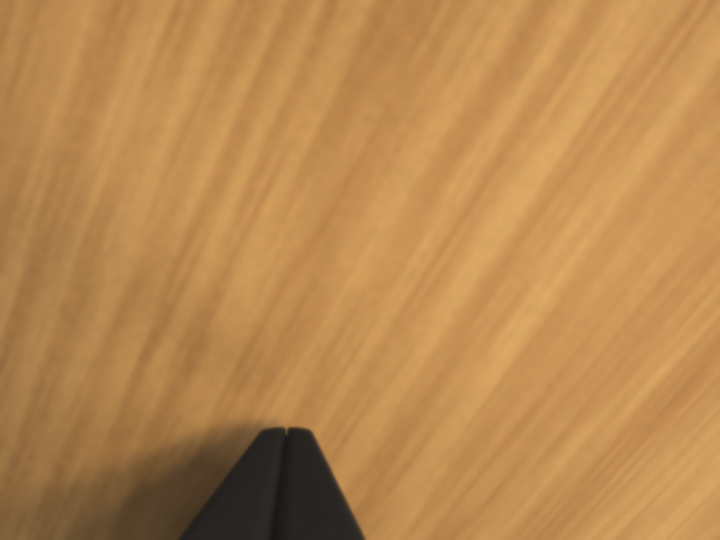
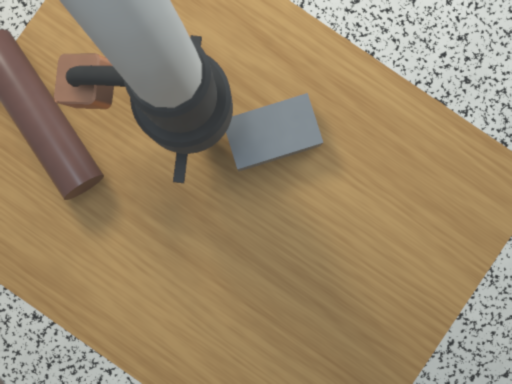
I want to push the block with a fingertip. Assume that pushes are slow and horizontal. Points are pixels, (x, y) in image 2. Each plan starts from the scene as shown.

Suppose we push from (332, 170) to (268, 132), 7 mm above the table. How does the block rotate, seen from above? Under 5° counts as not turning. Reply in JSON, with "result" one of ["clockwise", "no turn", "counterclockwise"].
{"result": "counterclockwise"}

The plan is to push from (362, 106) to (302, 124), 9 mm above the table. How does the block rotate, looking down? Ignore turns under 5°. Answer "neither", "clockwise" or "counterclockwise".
neither

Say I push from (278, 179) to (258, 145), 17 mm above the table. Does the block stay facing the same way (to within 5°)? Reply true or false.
false

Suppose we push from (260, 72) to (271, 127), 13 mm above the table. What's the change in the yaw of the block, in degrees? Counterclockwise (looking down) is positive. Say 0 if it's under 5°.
0

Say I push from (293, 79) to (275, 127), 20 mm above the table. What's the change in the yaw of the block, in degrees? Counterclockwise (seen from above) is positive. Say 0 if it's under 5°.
-17

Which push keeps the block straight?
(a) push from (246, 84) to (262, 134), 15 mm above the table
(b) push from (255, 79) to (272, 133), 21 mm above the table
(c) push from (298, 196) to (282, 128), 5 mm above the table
(b)
